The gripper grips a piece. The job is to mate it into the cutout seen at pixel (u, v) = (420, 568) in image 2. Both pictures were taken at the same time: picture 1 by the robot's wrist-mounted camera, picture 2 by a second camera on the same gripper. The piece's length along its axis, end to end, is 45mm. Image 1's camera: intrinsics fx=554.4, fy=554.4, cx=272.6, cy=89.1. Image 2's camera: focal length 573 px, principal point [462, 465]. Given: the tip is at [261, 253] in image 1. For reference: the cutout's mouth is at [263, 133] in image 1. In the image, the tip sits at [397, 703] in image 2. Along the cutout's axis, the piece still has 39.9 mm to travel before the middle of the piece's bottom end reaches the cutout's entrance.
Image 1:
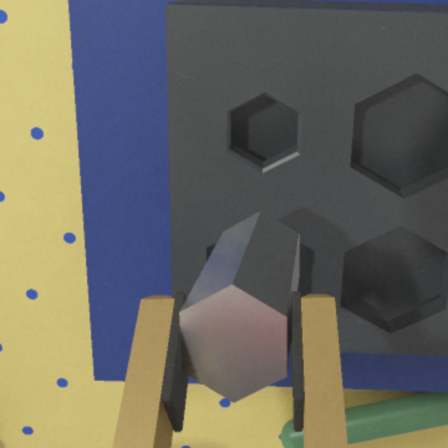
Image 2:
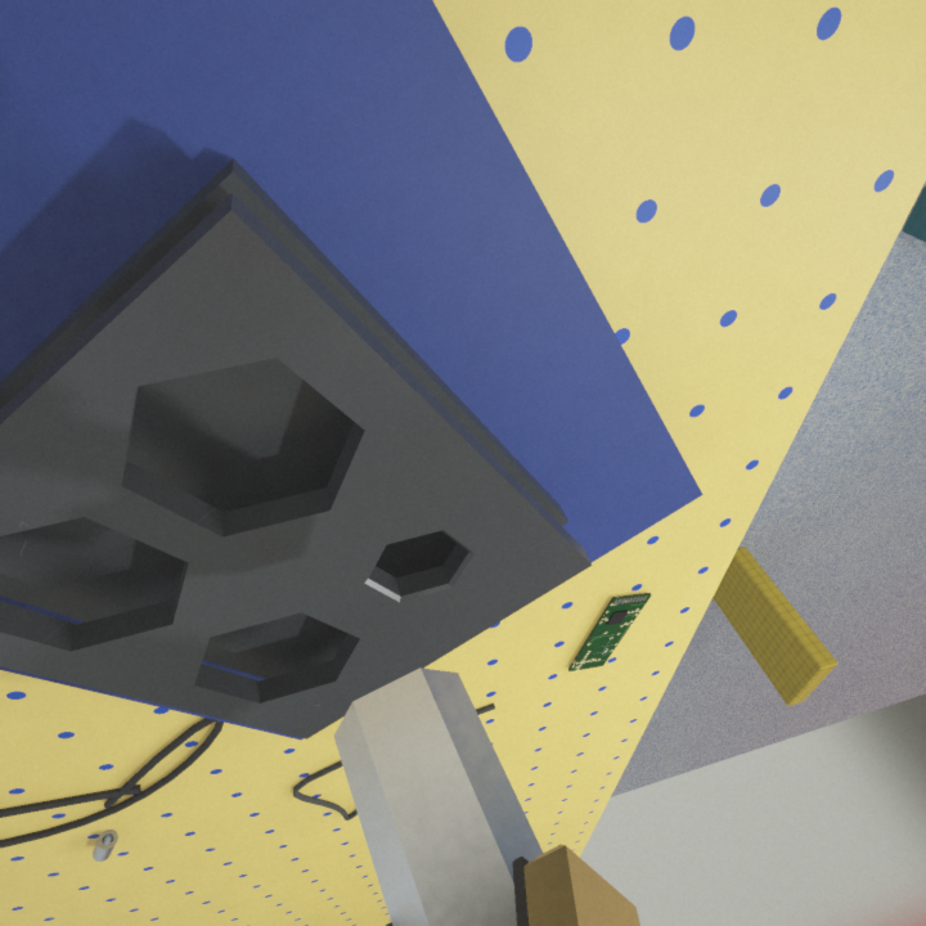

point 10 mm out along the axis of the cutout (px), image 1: [263, 144]
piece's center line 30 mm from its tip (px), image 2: [470, 891]
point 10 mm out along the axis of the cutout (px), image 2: [429, 601]
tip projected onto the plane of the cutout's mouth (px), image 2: [364, 536]
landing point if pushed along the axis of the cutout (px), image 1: [264, 189]
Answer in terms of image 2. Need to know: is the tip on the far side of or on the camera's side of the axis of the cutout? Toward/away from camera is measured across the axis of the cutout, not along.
camera's side
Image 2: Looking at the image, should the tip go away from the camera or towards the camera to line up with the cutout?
away
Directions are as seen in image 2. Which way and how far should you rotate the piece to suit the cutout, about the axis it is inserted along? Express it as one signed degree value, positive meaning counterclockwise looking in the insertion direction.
-3°
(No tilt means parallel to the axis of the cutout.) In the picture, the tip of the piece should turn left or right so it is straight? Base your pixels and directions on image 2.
right
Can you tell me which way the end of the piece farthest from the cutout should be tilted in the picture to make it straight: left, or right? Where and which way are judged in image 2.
Left
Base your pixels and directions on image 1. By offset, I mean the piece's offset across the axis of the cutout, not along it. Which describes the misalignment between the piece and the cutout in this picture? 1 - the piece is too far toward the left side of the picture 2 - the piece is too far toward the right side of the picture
2
